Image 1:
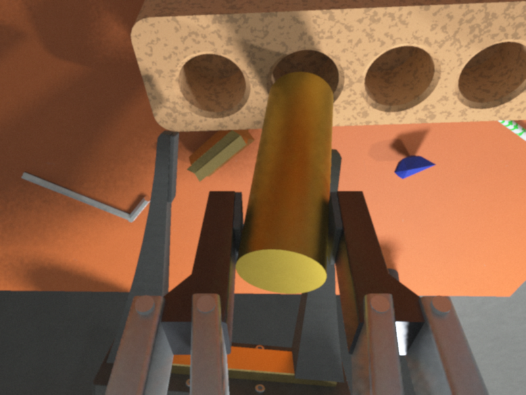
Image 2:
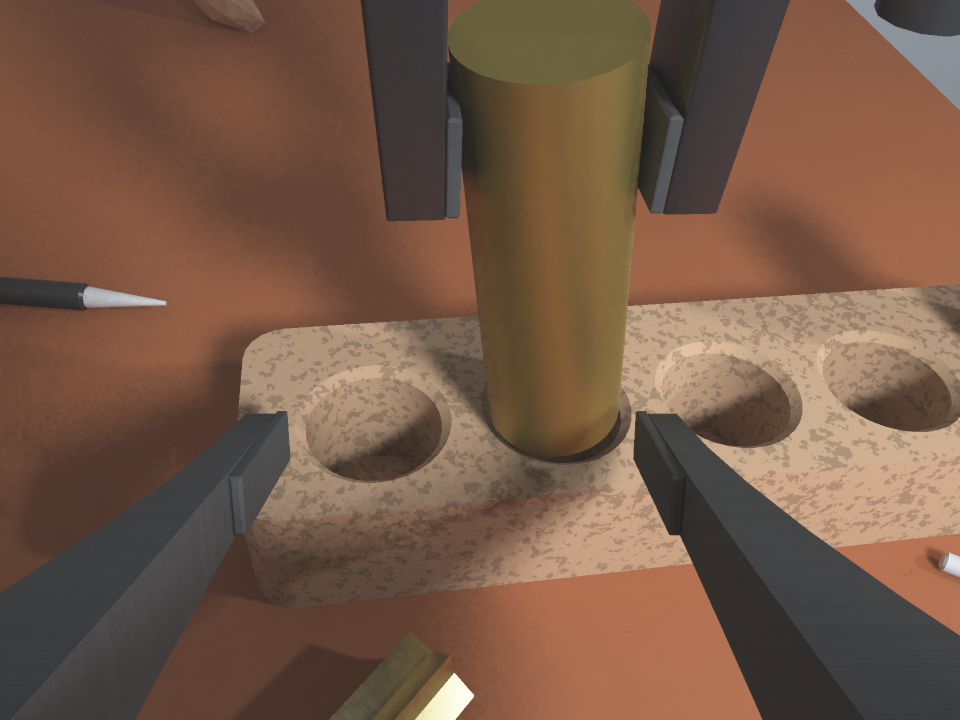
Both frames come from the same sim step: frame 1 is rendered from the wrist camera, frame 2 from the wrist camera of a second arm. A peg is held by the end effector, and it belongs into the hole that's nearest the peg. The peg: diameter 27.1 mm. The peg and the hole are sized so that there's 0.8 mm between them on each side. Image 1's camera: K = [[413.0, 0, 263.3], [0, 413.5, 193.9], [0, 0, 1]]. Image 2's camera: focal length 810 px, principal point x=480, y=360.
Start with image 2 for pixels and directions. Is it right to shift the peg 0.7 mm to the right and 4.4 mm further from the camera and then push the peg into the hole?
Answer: Not yet. Swing the peg's tail end 6° to the right and 6° further from the camera, pivoting on its leading end. Then make that move, and guide it straight in.
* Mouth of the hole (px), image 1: x=305, y=83
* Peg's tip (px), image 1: x=300, y=99
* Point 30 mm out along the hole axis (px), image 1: x=310, y=129
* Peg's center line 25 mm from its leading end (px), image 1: x=295, y=141
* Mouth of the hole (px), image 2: x=556, y=405
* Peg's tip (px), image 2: x=553, y=402
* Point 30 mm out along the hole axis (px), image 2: x=573, y=299
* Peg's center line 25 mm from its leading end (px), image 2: x=552, y=320
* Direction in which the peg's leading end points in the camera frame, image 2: [0.08, 0.65, 0.75]
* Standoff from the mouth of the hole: 5.4 mm
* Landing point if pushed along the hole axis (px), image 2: x=550, y=419
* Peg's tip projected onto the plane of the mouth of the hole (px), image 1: x=300, y=92
